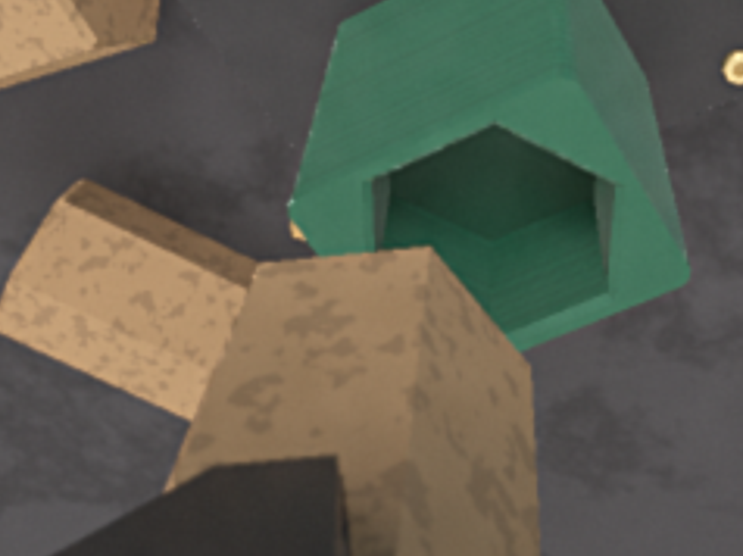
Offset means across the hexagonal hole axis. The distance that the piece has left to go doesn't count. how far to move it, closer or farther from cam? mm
farther, 3.6 mm
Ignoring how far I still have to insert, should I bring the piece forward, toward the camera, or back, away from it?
I should bring it back.
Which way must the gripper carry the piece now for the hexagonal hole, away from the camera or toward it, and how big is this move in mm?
Away from the camera, 3.6 mm.
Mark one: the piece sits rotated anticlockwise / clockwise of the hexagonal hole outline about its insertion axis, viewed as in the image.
clockwise
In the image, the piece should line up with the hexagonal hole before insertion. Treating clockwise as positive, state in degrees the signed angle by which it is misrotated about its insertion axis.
+23°
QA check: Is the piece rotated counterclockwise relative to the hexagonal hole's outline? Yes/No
No
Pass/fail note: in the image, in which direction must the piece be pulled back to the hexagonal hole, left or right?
Right
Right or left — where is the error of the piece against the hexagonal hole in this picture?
Left
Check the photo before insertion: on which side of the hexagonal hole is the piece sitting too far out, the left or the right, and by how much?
The left, 12.4 mm
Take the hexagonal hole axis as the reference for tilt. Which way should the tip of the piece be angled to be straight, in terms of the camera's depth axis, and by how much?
Toward the camera, 10°
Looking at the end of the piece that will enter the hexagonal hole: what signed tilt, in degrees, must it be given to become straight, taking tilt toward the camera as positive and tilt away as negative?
10°
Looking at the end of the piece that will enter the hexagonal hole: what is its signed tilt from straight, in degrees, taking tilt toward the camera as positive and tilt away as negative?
-10°
